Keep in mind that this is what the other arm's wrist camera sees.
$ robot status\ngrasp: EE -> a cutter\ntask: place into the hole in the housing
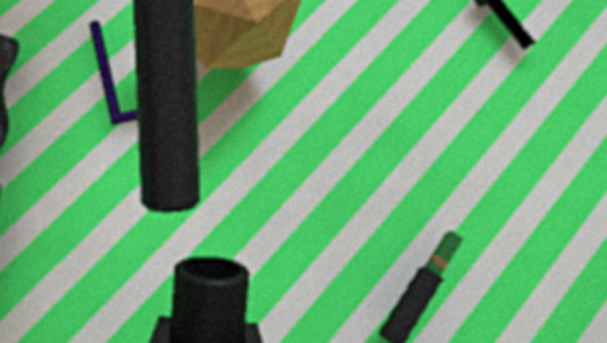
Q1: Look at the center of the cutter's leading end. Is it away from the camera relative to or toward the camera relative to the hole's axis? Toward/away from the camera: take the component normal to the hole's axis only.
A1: Toward
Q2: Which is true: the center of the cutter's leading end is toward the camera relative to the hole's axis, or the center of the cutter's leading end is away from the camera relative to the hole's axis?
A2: Toward
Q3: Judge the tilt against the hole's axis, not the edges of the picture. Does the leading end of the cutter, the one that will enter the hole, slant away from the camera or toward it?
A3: toward
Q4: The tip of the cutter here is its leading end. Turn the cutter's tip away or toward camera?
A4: away
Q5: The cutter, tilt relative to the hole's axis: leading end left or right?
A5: Right
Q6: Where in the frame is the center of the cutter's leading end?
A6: (170, 207)
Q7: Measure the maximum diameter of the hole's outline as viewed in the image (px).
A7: 57 px
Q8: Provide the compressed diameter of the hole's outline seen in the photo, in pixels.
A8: 21 px
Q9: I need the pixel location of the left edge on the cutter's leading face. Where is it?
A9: (147, 208)
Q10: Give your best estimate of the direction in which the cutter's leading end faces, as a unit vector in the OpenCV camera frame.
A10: [0.03, 0.99, 0.10]
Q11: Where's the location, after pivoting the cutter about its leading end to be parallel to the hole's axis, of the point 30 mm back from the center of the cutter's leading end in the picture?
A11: (182, 30)
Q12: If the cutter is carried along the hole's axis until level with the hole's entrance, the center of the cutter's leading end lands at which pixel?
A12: (166, 283)
